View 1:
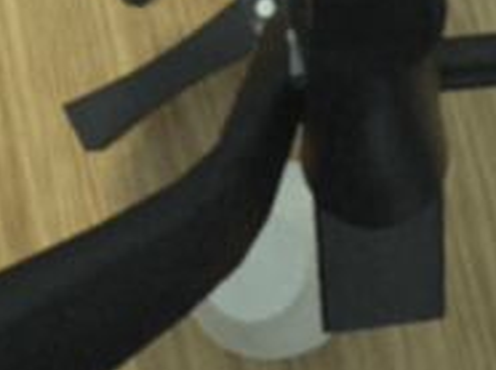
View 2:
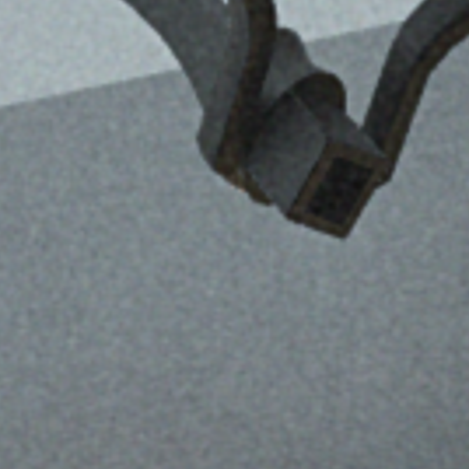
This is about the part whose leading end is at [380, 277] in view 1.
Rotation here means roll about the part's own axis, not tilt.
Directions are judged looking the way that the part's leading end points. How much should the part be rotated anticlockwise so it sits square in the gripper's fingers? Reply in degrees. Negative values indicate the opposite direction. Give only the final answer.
-13

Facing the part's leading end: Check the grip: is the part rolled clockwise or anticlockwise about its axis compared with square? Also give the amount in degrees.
13° clockwise
